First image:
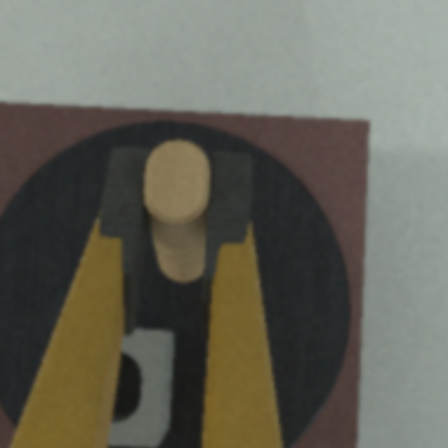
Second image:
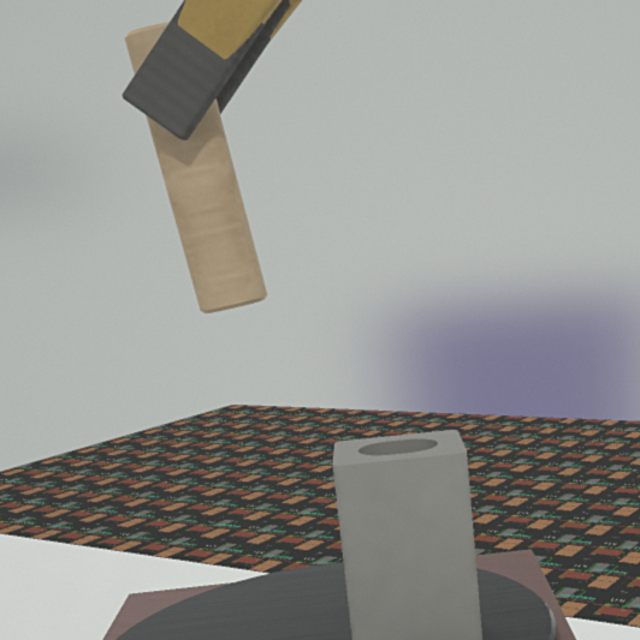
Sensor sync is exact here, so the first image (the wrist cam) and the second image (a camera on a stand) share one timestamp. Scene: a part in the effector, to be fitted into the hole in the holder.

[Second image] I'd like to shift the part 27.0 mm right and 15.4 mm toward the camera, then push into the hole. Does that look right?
No. Swing the part's rear end 8° right, pivoting on its leading end. Then make that move, and push it straight in.
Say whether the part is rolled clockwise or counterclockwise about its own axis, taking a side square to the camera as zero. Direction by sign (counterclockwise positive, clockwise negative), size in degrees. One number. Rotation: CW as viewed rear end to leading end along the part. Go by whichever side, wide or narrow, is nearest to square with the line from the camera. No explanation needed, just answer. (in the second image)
-7
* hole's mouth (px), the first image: [114, 386]
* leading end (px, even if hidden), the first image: [184, 248]
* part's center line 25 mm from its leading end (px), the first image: [181, 219]
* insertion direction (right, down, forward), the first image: [0.03, 0.13, 0.99]
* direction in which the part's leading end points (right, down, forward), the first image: [0.02, 0.26, 0.97]
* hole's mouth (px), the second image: [398, 446]
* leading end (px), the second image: [235, 306]
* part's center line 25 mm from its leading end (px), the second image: [199, 174]
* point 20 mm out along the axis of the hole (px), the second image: [387, 339]
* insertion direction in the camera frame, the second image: [0.08, 0.97, 0.21]
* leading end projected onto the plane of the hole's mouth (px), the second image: [252, 445]
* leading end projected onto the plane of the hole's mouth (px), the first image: [189, 256]
